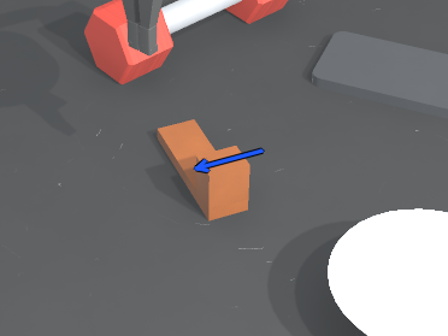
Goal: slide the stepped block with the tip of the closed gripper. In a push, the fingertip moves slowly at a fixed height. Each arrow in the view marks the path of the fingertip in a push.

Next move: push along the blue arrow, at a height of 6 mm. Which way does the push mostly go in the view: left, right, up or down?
left

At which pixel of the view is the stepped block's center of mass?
(209, 172)

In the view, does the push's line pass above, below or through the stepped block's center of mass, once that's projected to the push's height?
Above it

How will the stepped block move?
It slides, and turns counterclockwise by about 30° (seen from above).
